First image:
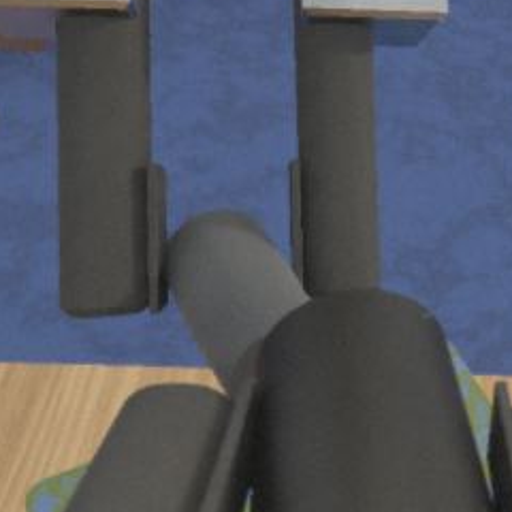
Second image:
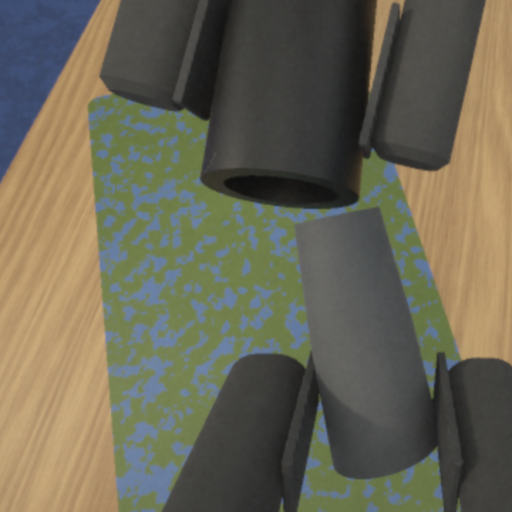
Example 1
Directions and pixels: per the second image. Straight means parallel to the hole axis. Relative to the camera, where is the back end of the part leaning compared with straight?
Away from the camera

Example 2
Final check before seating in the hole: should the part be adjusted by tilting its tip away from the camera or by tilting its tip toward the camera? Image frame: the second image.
It should be adjusted by tilting its tip 8.5° away from the camera.

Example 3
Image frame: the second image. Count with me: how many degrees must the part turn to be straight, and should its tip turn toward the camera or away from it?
8.5 degrees, away from the camera.

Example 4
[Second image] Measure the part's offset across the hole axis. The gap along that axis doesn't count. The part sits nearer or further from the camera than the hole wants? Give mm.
Further, 2 mm.

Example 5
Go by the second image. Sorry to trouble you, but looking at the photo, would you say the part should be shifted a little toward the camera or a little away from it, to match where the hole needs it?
toward

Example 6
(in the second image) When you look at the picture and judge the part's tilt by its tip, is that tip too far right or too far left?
The tip is too far left.

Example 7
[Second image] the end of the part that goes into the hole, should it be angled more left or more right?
right

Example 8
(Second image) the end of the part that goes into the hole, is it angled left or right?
left

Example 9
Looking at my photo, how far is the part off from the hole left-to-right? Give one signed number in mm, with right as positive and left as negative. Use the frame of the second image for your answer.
+9 mm

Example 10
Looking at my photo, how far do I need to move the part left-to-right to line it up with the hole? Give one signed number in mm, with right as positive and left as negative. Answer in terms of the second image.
-9 mm
